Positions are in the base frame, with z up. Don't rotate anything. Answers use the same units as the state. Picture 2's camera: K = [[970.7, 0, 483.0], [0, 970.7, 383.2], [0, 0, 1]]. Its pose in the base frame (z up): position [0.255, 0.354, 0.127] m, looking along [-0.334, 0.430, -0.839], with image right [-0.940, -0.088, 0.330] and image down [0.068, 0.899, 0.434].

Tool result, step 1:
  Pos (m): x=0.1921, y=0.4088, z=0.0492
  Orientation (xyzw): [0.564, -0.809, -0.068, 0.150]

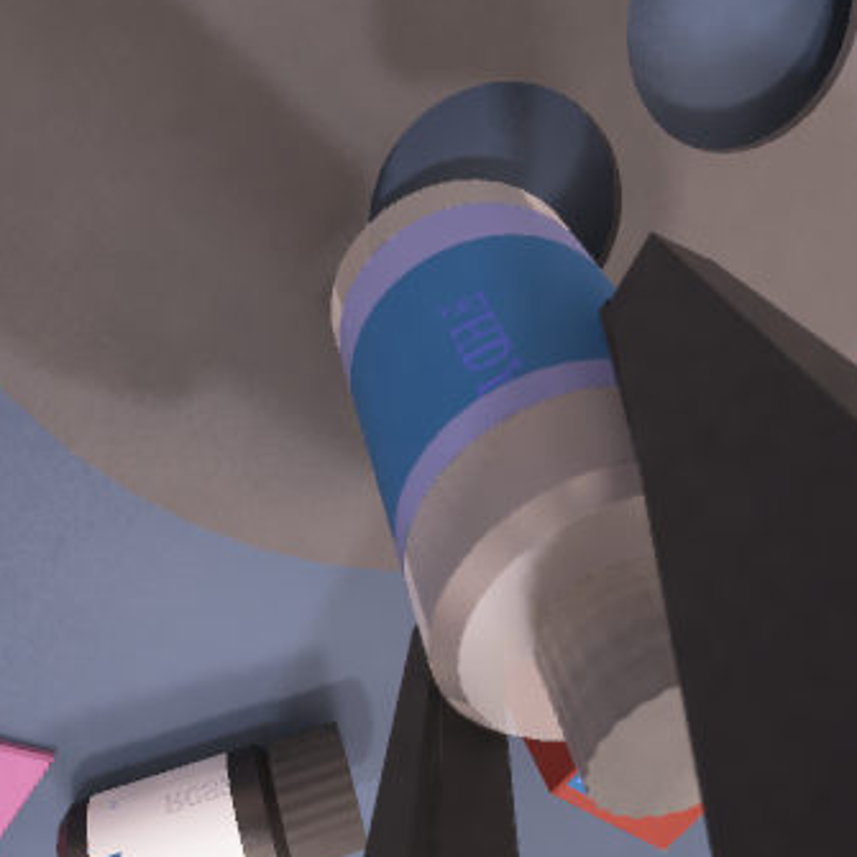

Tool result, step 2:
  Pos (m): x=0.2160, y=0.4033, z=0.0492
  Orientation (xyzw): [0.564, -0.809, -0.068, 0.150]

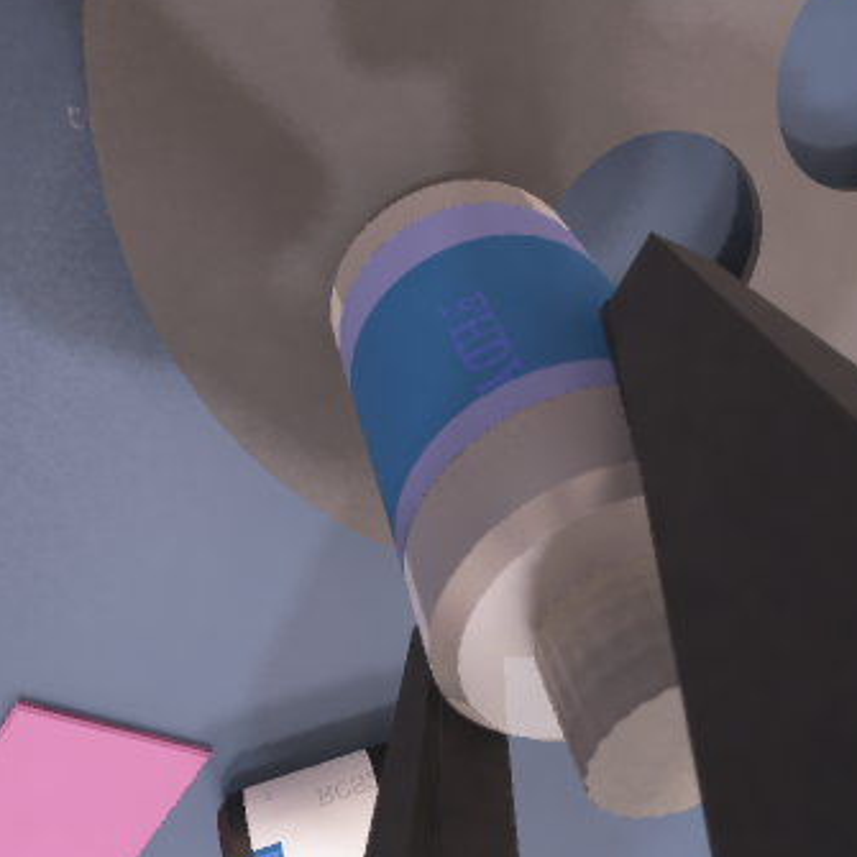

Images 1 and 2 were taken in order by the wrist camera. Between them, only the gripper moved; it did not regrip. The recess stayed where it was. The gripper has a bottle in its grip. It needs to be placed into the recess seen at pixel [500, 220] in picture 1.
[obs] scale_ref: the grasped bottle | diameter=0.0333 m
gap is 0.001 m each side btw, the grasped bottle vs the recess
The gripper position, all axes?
x=0.2160, y=0.4033, z=0.0492

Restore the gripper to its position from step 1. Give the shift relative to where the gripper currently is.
x=-0.0239, y=0.0055, z=0.0000
